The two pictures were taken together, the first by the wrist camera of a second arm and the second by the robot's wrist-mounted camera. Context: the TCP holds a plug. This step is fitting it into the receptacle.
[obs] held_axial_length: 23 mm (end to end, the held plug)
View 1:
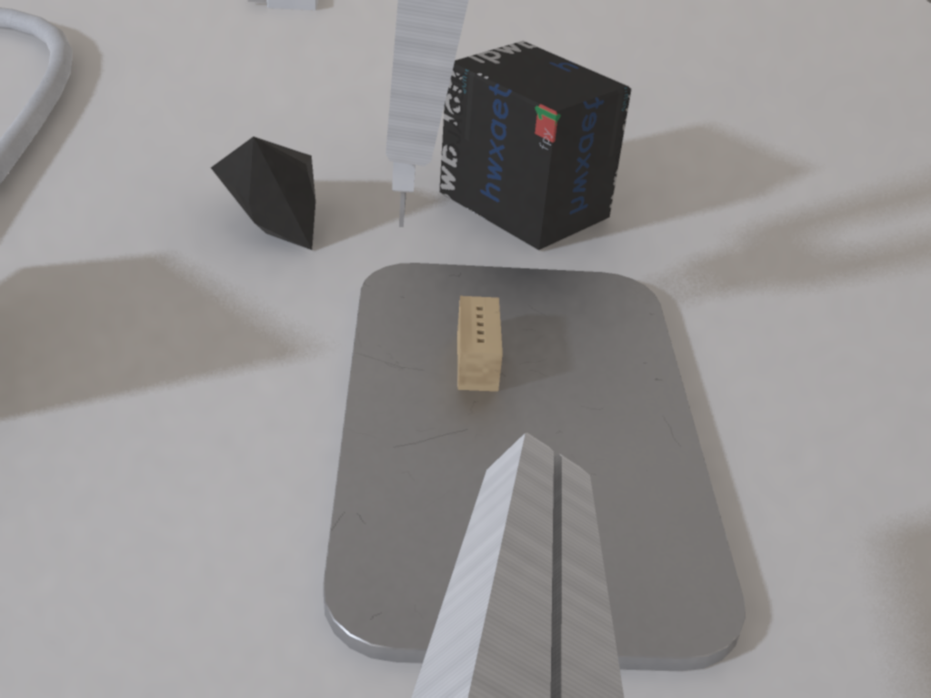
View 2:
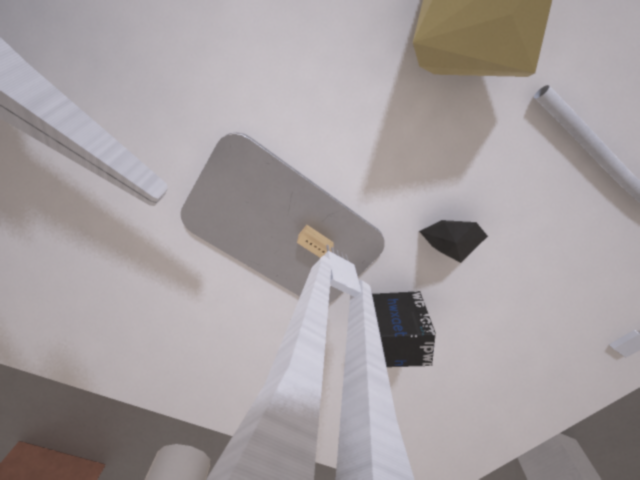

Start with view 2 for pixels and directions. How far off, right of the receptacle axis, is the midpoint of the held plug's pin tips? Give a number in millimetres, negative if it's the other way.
10.1
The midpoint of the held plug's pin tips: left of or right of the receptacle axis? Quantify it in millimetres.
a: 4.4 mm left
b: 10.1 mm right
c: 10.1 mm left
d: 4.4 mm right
b
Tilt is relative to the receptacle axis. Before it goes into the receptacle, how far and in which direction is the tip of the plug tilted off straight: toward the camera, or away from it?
6.3° toward the camera
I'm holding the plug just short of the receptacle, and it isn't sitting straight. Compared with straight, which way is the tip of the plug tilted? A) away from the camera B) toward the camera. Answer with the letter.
B
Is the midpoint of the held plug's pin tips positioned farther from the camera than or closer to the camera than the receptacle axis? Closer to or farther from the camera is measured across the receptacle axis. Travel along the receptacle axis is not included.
Closer
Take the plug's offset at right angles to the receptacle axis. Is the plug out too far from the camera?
No
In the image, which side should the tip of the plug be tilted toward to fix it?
Right
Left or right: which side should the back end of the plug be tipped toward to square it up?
Left
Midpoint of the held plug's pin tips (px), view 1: (402, 216)
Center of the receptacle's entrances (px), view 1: (480, 323)
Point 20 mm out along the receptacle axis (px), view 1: (489, 229)
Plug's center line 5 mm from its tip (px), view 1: (403, 188)
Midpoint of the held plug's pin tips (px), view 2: (336, 250)
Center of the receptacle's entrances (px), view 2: (315, 246)
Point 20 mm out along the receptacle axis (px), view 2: (312, 269)
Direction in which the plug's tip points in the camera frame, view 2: [-0.09, -0.59, 0.80]
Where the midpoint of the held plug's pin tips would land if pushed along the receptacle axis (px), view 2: (336, 228)
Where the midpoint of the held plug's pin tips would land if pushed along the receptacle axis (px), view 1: (399, 313)
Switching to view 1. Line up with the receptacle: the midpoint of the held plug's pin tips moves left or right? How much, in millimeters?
15.1 mm right
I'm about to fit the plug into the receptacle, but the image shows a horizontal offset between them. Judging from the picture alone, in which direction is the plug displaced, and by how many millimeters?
Left, 15.1 mm.
